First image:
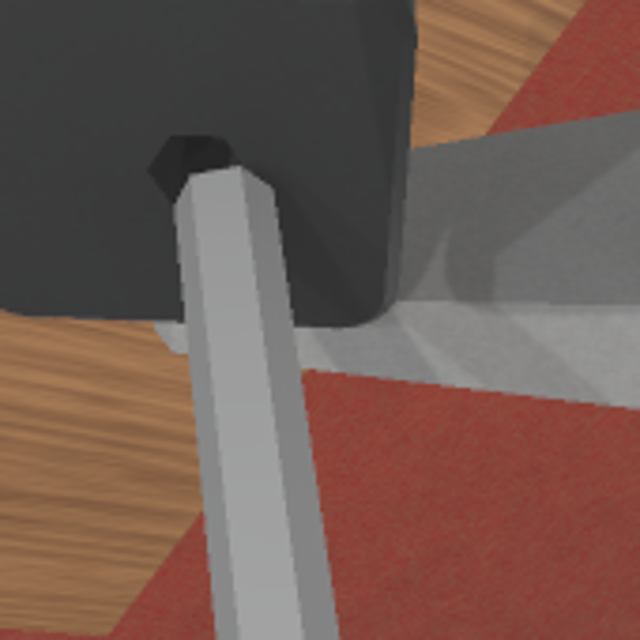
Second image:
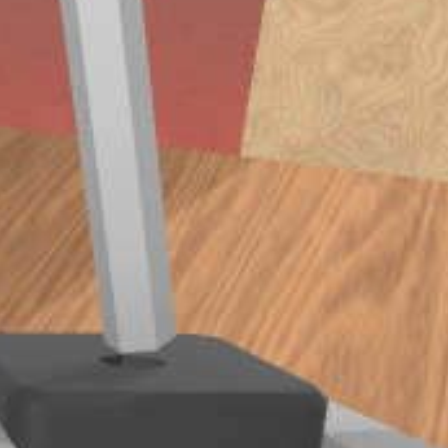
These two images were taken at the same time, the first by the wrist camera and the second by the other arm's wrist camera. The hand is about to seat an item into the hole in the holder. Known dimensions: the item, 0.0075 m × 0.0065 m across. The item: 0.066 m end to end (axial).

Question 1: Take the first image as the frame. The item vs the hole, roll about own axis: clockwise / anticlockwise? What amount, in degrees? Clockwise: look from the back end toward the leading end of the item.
10 degrees anticlockwise
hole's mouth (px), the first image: [197, 172]
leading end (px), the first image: [223, 193]
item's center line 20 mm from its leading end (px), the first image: [251, 423]
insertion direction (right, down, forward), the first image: [0.00, -0.60, 0.80]
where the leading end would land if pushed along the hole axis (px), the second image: [138, 365]
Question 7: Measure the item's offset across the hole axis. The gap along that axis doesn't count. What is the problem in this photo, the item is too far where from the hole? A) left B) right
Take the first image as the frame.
B
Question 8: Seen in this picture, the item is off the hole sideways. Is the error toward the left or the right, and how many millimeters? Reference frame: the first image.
Toward the right, 2.1 mm
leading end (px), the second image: [140, 342]
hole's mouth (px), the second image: [132, 361]
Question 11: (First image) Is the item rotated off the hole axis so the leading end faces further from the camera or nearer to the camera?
nearer
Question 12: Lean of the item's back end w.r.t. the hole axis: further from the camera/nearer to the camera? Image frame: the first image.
further
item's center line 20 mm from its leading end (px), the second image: [119, 163]
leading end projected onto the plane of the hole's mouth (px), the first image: [225, 173]
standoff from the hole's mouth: 2.5 mm
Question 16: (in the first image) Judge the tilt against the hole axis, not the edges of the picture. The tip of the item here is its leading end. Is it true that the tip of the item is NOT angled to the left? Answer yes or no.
no
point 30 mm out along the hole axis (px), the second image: [158, 80]
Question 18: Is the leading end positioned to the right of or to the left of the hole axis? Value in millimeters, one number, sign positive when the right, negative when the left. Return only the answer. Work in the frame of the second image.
0.7
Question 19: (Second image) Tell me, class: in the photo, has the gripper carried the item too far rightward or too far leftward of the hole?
It has carried it too far rightward.
